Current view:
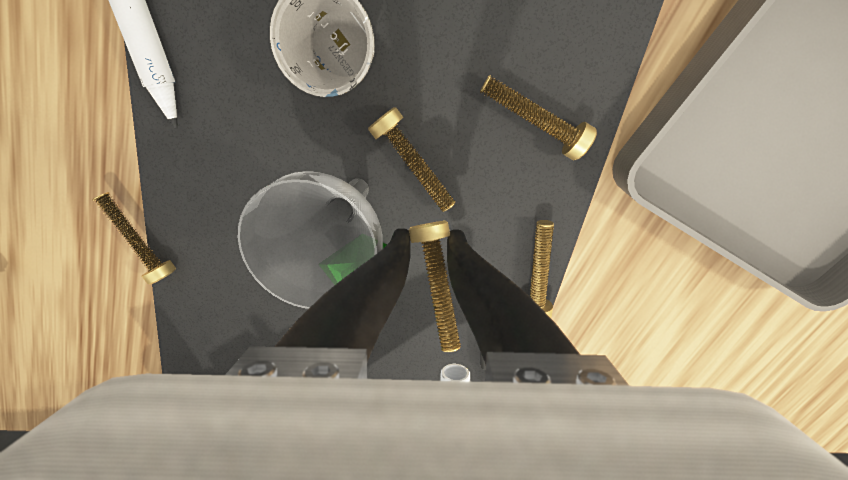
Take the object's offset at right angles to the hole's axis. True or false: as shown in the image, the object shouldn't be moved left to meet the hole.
True
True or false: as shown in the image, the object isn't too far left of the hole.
False
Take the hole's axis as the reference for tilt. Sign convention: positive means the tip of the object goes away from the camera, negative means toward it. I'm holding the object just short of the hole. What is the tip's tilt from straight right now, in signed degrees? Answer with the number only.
-15
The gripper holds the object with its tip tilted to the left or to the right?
The tip is tilted to the right.
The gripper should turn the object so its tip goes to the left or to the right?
So the tip goes to the left.
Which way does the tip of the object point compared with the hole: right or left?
Right
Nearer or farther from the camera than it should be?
farther
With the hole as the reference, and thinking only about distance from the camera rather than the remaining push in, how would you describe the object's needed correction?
Closer to the camera
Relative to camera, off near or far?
Far
